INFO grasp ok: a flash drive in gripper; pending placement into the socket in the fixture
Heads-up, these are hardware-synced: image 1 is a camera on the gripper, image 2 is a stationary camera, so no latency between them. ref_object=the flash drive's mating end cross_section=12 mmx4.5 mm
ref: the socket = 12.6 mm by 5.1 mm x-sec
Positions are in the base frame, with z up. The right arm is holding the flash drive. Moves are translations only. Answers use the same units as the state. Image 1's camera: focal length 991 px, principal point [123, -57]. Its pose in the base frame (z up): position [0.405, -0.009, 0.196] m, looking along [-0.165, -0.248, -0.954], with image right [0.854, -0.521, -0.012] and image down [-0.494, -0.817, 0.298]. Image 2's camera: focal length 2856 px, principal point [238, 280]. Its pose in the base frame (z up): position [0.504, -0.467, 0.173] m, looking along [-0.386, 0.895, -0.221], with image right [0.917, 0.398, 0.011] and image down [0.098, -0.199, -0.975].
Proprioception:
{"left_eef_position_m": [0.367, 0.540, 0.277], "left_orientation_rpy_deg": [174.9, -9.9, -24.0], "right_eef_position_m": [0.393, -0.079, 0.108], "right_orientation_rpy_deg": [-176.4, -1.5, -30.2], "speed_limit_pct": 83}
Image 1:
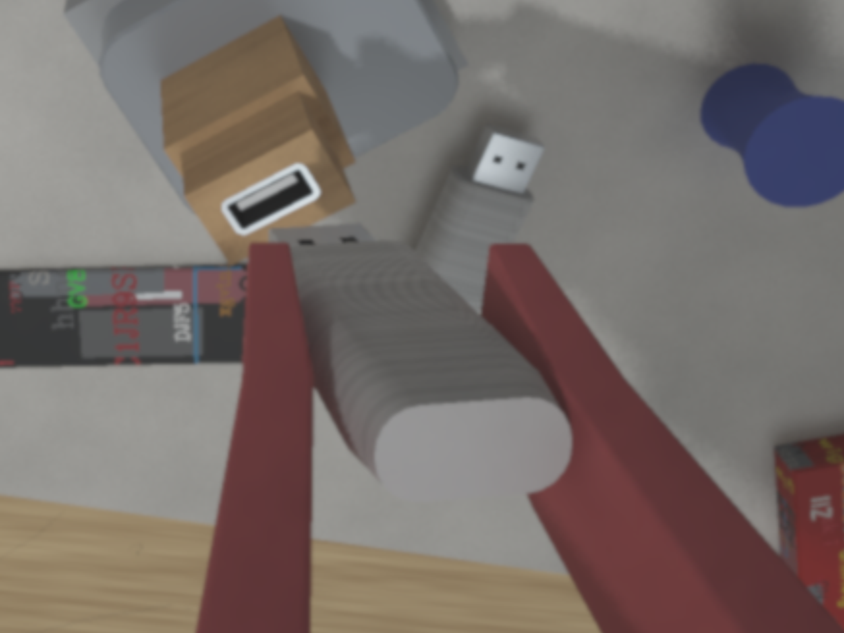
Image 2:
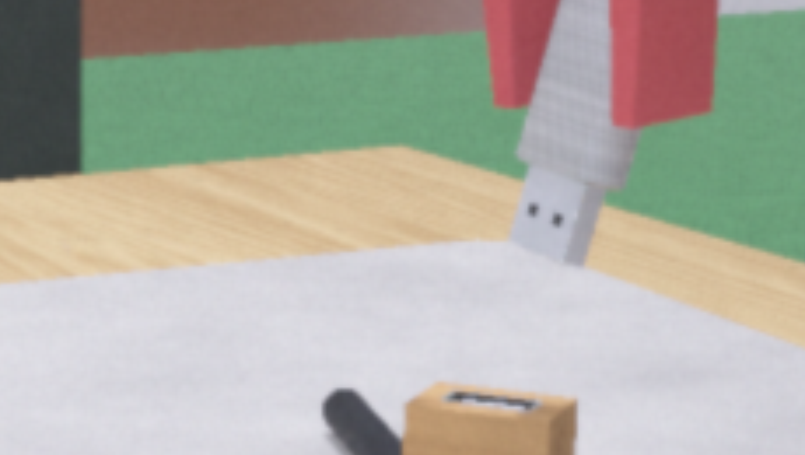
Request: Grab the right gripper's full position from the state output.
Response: [0.393, -0.079, 0.108]

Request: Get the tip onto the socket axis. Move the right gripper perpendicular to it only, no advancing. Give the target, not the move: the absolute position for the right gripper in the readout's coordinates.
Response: [0.387, -0.084, 0.108]

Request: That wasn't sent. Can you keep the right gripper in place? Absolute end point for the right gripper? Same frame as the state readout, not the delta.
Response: [0.393, -0.079, 0.108]

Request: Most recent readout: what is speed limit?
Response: 83%
